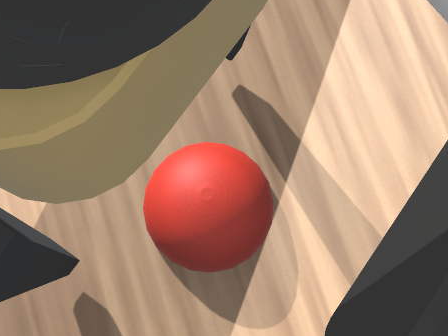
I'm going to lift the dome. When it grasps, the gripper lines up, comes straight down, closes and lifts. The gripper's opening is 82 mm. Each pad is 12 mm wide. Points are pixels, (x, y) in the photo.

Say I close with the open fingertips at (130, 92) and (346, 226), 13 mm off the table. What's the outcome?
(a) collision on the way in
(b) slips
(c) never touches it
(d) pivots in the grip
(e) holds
b
